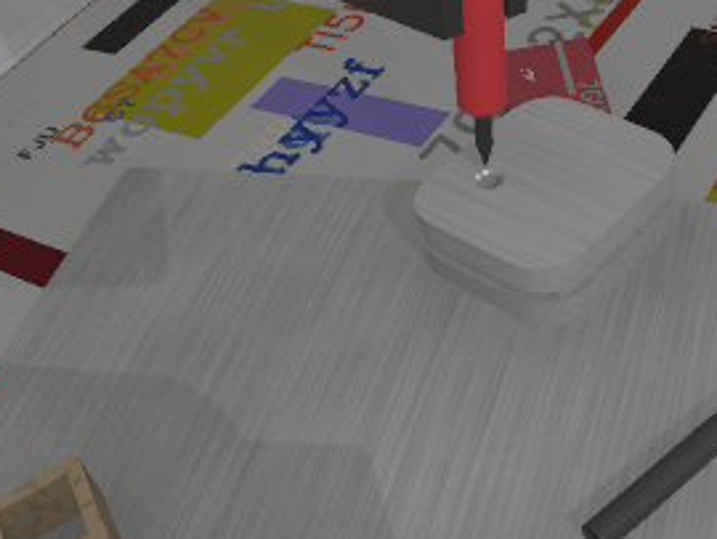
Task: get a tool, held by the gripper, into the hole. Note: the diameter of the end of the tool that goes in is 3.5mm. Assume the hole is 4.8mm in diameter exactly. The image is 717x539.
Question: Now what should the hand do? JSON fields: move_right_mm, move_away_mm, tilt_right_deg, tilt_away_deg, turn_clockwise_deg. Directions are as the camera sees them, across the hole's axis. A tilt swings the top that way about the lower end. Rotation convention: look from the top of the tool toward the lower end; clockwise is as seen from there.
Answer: {"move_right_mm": 0.3, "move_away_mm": -2.2, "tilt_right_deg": -6, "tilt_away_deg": -3, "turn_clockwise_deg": 0}

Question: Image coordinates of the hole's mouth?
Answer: (489, 178)

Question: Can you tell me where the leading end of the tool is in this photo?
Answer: (485, 165)

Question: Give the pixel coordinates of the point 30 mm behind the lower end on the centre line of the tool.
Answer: (478, 32)

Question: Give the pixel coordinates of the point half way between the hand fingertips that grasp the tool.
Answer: (485, 2)

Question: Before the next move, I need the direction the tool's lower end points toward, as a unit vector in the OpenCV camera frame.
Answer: [-0.02, 0.71, 0.71]

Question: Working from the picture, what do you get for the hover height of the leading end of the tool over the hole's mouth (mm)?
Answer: 1.8 mm

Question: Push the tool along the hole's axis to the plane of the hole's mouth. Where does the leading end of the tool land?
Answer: (486, 172)

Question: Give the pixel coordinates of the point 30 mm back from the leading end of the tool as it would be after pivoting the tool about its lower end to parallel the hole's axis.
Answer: (462, 39)
